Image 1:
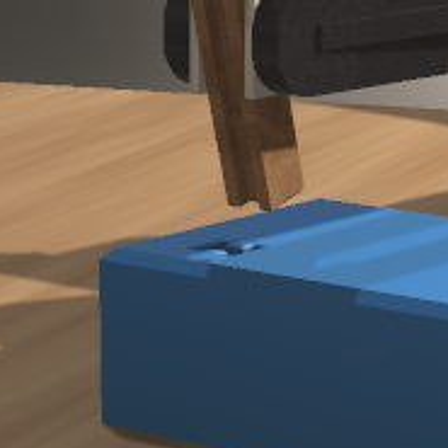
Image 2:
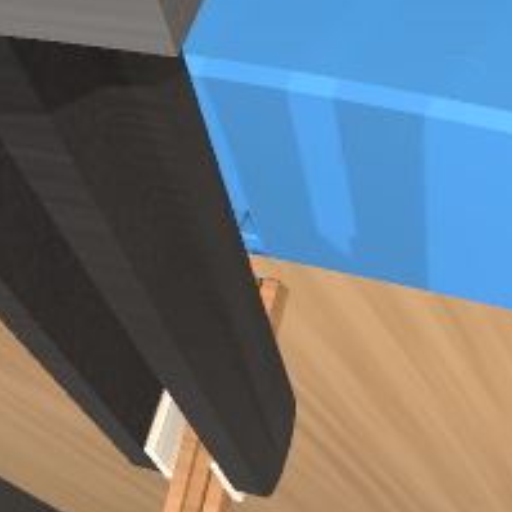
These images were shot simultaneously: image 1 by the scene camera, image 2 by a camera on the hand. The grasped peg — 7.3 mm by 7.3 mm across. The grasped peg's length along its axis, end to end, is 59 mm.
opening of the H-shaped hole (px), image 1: [227, 247]
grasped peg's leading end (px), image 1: [266, 198]
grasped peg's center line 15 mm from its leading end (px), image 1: [247, 89]
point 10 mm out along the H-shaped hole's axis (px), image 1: [227, 172]
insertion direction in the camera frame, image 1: [0.01, 0.93, 0.37]
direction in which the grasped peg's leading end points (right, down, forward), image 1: [0.19, 0.83, 0.53]
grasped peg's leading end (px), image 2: [259, 279]
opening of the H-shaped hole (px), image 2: [226, 220]
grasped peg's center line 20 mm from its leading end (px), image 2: [221, 420]
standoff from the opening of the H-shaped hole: 7.4 mm
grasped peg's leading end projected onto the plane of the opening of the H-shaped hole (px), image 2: [275, 232]
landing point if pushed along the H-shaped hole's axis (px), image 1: [266, 254]
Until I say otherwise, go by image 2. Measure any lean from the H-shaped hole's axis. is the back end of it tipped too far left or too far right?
right
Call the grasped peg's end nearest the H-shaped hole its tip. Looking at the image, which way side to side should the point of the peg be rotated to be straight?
Right
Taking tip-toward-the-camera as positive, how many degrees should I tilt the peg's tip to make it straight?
-15 degrees
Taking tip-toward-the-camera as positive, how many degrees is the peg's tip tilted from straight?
15 degrees
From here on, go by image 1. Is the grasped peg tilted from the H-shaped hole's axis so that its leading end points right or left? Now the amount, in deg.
10° right
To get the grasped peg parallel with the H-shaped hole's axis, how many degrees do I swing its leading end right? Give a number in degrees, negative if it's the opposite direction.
-10
